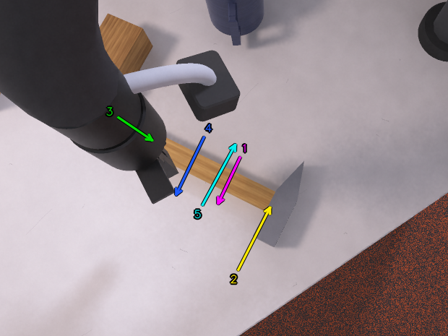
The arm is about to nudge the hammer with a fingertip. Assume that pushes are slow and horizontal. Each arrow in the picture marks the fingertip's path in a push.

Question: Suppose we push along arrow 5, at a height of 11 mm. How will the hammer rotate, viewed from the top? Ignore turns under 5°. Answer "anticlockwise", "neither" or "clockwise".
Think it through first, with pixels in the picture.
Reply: The push goes from [202, 205] to [235, 144].
In the picture, it goes mostly up.
The center of mass is at [271, 205].
The push's line passes left of the center of mass.
Pushing up, left of the center of mass, turns it clockwise.
Answer: clockwise
